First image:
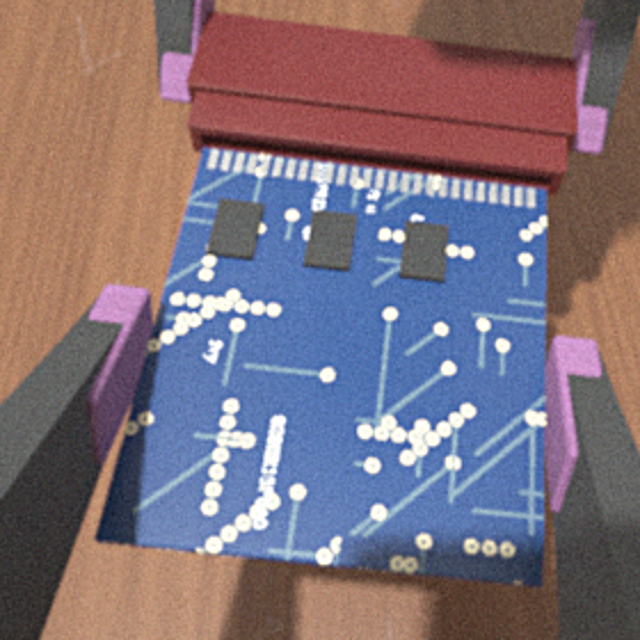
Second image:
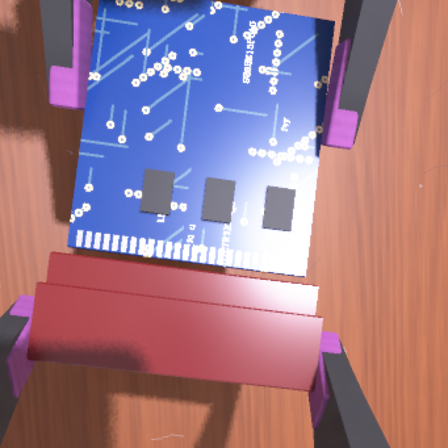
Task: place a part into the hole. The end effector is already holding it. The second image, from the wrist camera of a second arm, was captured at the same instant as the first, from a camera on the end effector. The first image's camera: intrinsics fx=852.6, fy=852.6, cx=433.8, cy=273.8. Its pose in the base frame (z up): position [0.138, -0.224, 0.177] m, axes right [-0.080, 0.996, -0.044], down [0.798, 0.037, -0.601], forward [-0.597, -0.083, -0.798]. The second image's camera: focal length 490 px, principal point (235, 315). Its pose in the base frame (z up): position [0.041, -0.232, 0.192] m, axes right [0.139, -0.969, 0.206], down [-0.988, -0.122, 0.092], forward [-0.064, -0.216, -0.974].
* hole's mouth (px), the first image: (377, 162)
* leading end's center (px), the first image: (376, 171)
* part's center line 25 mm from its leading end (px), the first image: (357, 308)
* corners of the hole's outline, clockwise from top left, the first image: (199, 133), (552, 177), (548, 189), (202, 147)
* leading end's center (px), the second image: (188, 262)
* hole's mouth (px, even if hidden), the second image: (187, 270)
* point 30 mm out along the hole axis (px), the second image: (203, 141)
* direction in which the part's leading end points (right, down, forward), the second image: [-0.12, 0.99, -0.03]
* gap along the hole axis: 1.8 mm
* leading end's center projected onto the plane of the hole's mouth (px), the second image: (187, 270)
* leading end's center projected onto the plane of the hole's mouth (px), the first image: (377, 162)

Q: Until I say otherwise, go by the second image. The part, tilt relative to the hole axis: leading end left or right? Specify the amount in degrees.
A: 0.0°

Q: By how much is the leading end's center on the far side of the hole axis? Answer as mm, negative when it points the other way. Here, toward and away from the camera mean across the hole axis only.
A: 0.0
